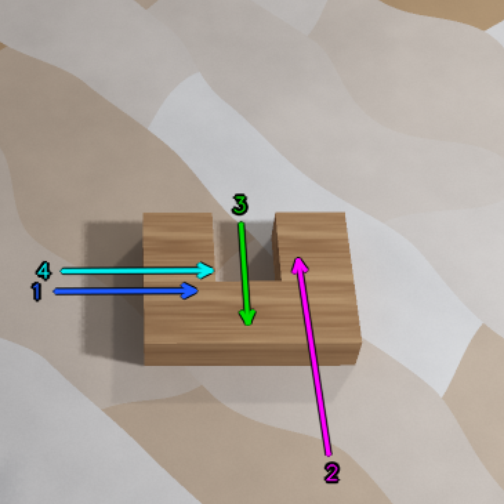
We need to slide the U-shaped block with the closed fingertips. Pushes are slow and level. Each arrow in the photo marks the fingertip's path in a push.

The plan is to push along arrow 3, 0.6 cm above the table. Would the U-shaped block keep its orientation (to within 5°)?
Yes

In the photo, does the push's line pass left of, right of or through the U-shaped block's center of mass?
Through it

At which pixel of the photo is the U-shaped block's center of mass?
(246, 293)

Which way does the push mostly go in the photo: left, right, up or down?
down

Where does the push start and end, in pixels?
From (241, 223) to (248, 322)
